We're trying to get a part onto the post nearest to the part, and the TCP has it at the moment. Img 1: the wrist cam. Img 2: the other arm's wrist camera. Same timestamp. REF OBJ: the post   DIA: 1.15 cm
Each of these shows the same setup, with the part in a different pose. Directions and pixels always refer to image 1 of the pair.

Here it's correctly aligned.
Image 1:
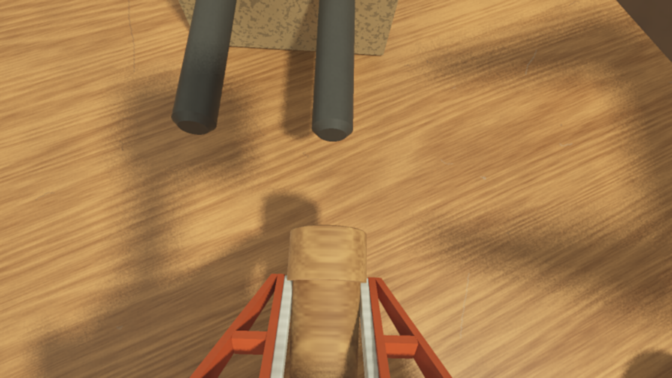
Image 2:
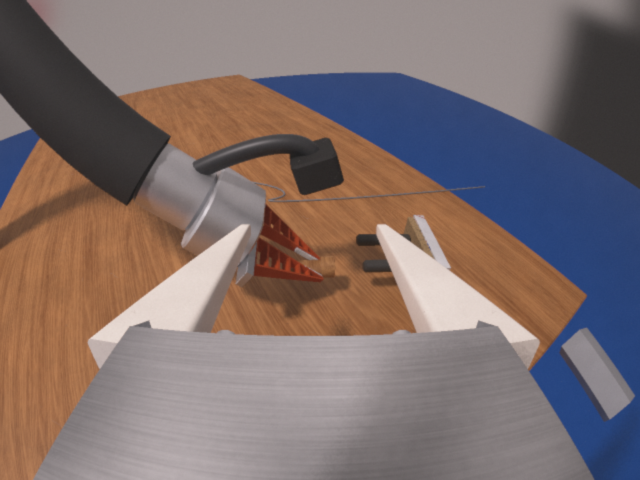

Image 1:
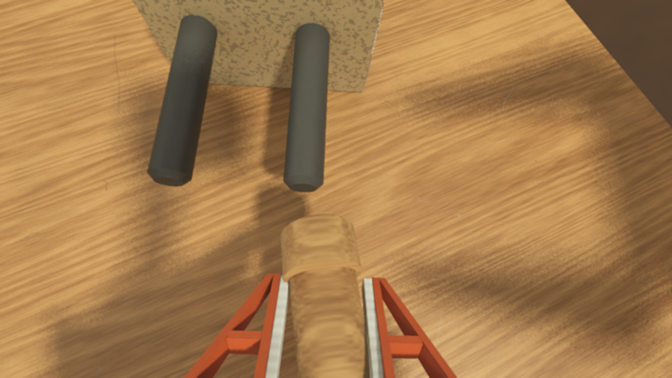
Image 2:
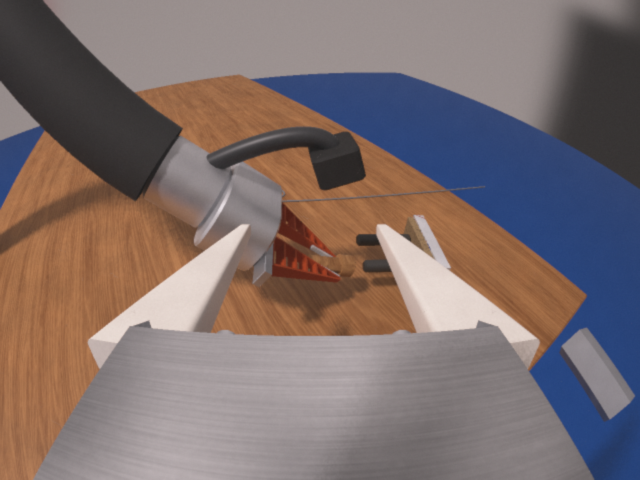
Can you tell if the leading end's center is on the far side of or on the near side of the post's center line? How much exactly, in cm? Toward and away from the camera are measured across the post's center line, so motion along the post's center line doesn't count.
near side, 0.48 cm
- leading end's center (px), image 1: (317, 232)

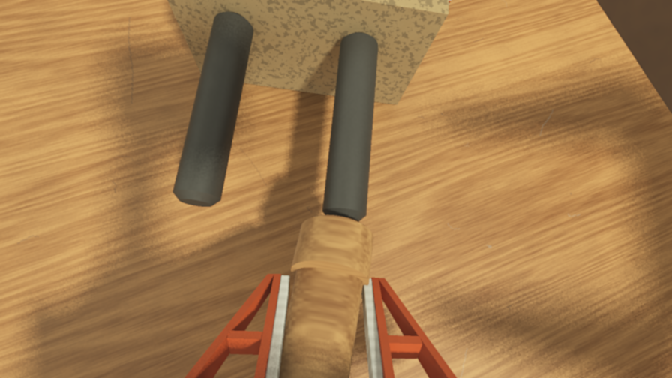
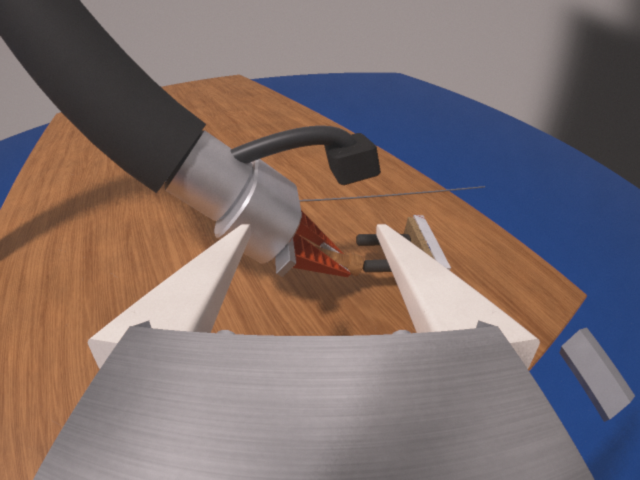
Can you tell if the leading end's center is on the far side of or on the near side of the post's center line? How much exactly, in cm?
far side, 0.06 cm
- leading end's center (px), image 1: (337, 233)
